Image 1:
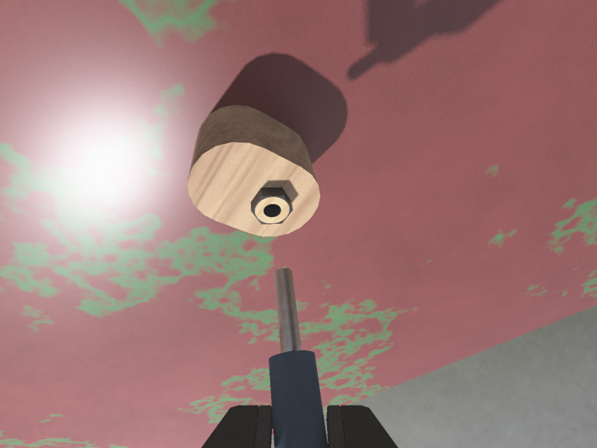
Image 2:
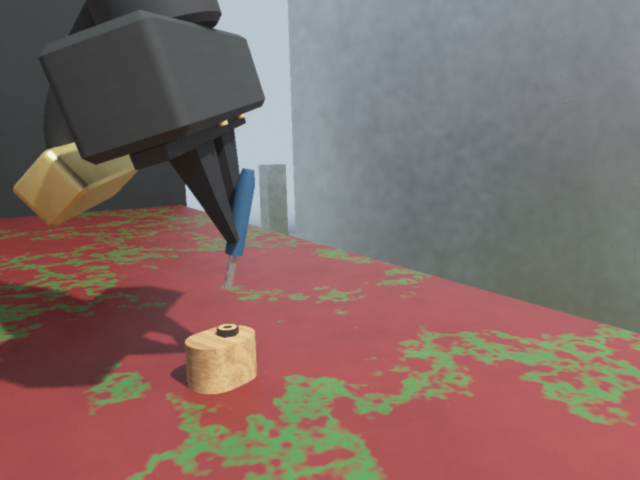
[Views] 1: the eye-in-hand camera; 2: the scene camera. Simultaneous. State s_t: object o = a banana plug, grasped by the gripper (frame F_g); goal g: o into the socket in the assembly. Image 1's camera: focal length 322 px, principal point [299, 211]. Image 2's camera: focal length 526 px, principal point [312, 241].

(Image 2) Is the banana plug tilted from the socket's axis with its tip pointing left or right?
Left
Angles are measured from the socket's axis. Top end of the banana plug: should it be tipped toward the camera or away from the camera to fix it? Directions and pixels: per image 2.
away
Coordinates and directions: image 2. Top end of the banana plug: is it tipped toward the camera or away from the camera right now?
toward
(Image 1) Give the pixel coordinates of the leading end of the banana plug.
[282, 269]
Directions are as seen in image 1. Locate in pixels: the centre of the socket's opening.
[272, 210]
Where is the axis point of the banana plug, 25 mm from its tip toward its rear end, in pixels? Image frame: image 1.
[296, 399]
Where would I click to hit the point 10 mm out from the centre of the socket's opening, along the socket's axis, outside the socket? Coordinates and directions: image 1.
[275, 237]
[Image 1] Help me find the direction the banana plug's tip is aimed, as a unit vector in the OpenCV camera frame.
[-0.12, -0.80, 0.59]
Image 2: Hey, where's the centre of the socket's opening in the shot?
[227, 327]
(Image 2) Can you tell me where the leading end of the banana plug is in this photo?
[227, 288]
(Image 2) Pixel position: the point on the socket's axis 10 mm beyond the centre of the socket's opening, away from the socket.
[226, 307]
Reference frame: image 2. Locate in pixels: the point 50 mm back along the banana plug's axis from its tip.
[245, 188]
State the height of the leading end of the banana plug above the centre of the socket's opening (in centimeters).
1.9 cm
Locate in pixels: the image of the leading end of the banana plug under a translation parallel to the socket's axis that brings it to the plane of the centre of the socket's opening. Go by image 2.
[229, 326]
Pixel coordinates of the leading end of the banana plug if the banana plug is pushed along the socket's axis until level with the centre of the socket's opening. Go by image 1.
[275, 213]
